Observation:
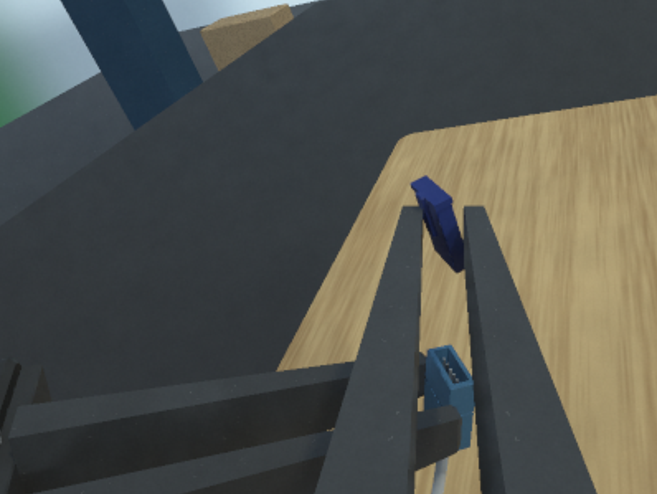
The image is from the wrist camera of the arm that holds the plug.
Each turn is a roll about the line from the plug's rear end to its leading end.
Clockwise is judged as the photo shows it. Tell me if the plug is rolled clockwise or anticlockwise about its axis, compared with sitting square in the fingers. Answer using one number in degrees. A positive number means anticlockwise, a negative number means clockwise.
26
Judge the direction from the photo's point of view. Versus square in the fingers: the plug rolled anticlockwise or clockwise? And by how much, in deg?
26 degrees anticlockwise
